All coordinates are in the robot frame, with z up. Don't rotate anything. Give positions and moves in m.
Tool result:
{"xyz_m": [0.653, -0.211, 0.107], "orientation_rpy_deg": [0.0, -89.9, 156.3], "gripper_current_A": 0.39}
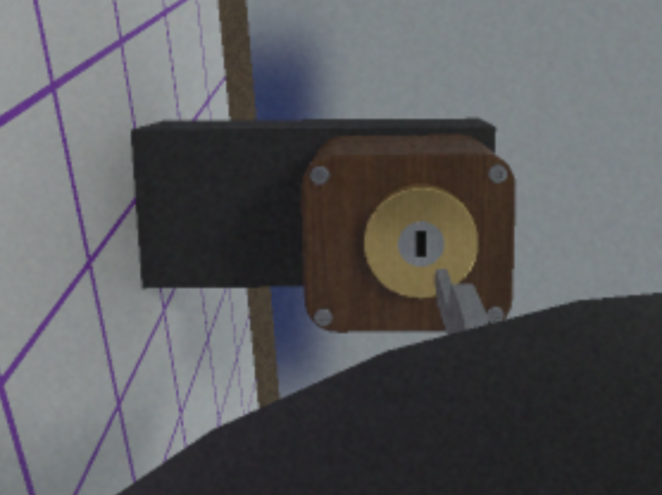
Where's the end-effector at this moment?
[0.653, -0.211, 0.107]
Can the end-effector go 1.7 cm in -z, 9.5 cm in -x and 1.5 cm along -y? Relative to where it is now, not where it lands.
[-0.095, -0.015, -0.017]
